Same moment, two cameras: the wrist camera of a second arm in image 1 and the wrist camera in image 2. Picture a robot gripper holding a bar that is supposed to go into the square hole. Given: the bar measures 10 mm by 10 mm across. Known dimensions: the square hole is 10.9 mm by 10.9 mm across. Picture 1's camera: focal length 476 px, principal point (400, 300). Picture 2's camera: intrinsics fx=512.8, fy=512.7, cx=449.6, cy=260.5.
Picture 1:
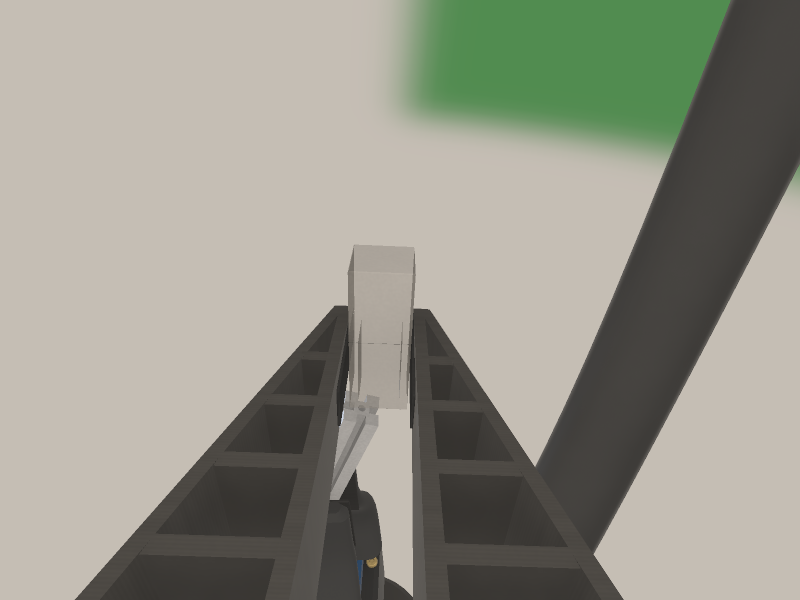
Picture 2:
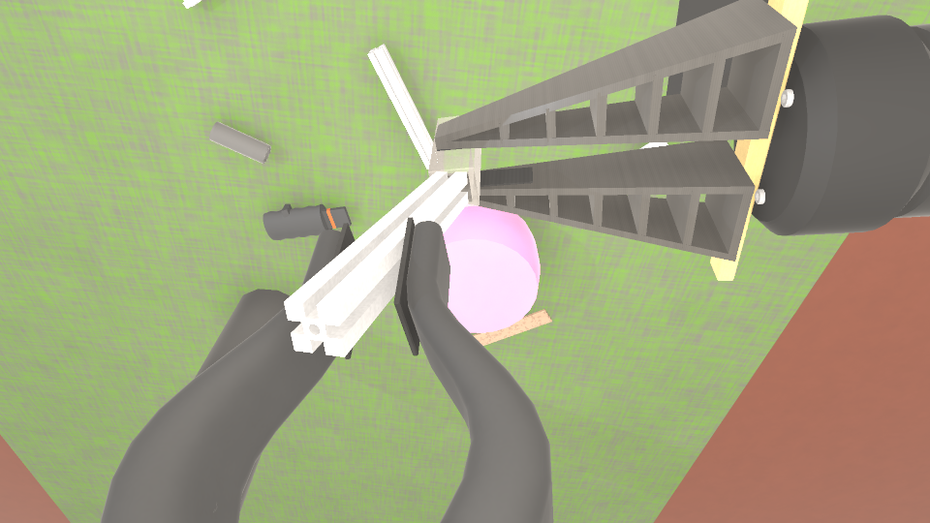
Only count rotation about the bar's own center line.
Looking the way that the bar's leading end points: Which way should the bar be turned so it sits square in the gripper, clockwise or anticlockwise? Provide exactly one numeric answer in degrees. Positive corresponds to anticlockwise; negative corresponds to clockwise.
4.2

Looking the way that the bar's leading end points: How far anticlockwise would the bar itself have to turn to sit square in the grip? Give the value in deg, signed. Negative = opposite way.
4.2

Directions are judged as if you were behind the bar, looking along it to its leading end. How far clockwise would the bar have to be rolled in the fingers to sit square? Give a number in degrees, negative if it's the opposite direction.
-4.2

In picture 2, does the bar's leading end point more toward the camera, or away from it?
Away
